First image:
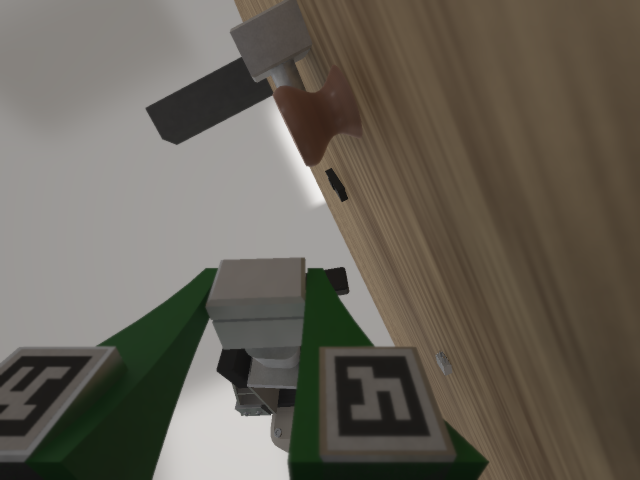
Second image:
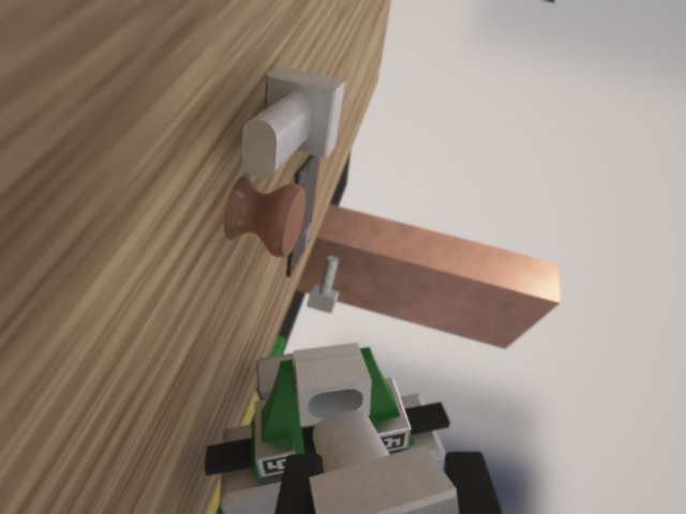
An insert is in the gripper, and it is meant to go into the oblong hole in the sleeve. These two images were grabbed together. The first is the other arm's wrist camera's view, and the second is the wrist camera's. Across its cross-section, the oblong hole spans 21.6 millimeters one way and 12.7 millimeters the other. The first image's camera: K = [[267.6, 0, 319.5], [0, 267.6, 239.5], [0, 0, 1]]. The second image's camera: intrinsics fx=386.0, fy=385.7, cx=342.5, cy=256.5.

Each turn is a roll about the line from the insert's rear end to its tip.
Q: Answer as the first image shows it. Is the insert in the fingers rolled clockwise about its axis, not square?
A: Yes
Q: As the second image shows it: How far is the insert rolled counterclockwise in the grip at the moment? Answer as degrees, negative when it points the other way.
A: 5
